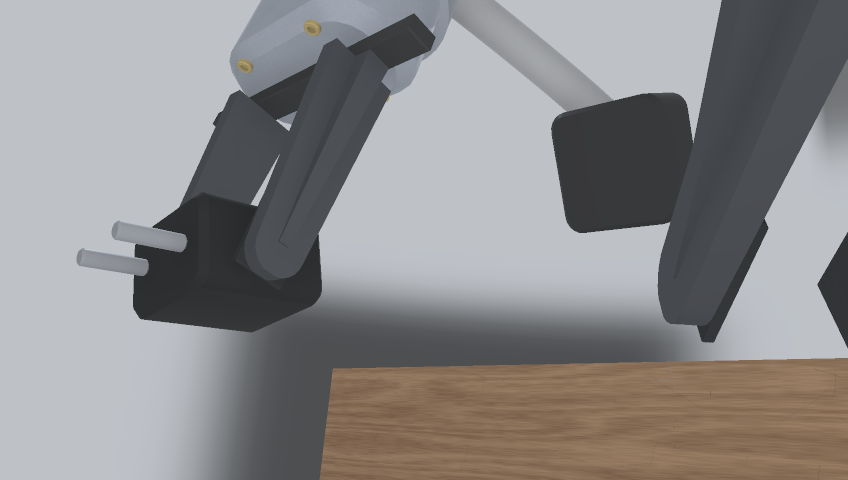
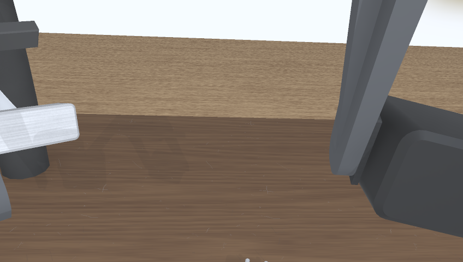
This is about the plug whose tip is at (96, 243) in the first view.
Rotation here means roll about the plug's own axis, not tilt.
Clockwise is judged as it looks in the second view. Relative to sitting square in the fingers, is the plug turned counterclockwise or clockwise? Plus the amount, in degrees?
10.9 deg clockwise
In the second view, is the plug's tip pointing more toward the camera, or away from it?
Away
